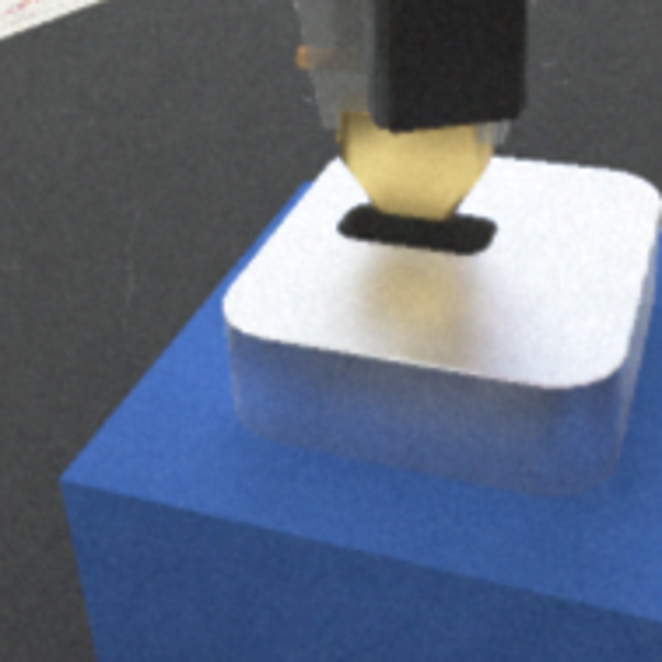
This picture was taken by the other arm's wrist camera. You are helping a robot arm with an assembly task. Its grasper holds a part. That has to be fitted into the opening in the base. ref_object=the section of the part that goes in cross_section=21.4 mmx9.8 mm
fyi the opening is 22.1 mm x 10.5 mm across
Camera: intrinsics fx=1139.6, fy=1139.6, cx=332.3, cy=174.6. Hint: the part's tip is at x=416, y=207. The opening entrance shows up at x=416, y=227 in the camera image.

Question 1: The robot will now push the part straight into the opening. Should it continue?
Yes. It's lined up and straight, so push it straight in.
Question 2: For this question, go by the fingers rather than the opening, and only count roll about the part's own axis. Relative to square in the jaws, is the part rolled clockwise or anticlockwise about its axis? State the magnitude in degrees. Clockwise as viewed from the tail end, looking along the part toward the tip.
30° clockwise
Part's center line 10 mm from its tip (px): x=415, y=146
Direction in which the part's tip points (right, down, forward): [0.05, 0.89, 0.45]
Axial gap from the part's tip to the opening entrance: 3 mm
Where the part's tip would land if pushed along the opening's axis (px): x=417, y=226
